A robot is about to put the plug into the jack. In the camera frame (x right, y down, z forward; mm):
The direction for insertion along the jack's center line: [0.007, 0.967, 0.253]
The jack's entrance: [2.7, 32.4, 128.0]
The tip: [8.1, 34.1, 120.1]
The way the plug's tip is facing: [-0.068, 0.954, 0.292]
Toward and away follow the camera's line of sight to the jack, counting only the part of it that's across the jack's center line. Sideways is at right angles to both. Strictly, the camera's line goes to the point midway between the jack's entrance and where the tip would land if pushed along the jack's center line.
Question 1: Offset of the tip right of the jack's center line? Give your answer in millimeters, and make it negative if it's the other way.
5.8
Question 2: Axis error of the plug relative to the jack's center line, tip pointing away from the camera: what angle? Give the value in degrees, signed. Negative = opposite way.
2
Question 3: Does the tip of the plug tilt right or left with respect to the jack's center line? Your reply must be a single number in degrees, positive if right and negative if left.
-4
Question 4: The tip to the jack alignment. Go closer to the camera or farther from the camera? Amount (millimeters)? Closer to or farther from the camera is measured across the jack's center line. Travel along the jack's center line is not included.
7.8 mm farther
